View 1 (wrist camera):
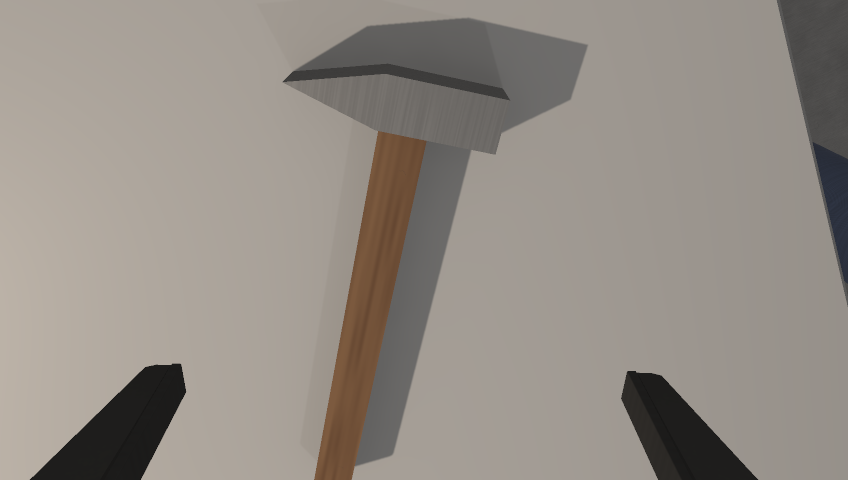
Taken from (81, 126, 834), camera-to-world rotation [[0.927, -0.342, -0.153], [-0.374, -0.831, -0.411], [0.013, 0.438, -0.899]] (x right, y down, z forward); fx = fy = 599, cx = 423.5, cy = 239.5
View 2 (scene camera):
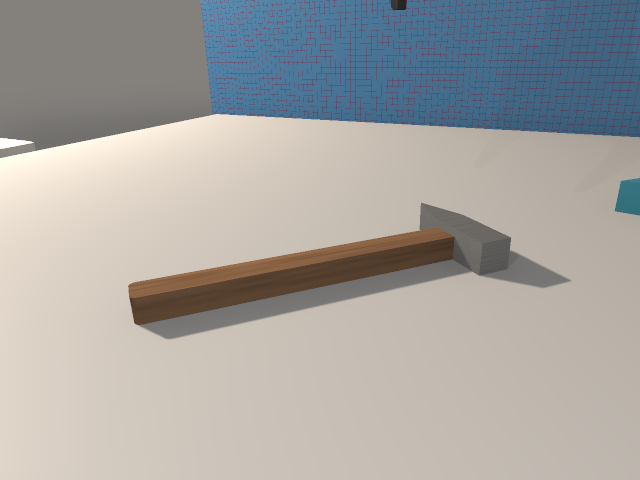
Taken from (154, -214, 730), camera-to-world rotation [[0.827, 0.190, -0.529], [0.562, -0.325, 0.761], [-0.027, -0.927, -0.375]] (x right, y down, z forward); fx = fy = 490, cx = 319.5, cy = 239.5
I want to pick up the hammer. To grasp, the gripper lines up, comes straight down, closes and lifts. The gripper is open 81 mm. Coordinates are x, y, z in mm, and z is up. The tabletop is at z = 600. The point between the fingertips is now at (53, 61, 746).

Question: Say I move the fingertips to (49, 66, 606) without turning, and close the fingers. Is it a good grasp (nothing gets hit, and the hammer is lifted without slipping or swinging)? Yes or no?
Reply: Yes
